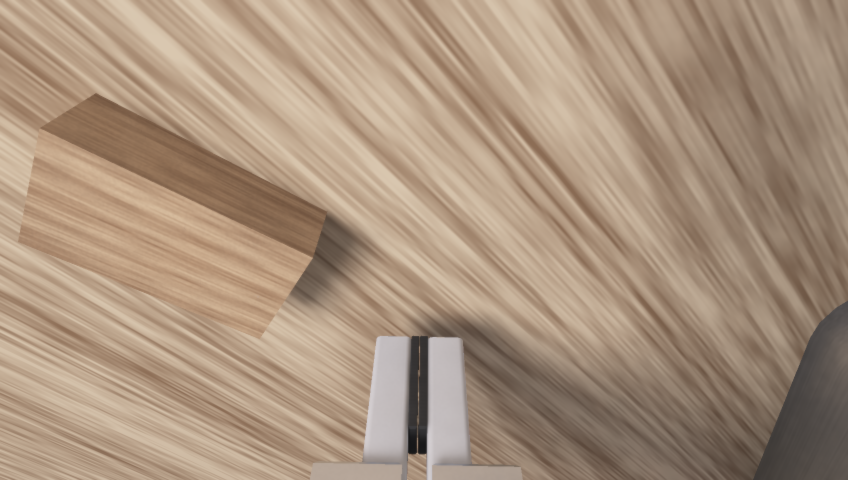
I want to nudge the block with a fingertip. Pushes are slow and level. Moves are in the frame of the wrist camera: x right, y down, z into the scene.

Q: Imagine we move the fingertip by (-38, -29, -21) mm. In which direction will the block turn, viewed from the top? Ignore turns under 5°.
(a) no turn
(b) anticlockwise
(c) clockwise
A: b

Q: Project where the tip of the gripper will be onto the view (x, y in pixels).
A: (277, 257)

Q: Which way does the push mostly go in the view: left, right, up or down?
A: left

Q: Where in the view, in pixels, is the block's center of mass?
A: (184, 225)

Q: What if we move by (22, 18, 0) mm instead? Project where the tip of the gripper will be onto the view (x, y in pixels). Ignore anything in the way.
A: (488, 406)

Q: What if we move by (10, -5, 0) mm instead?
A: (451, 333)
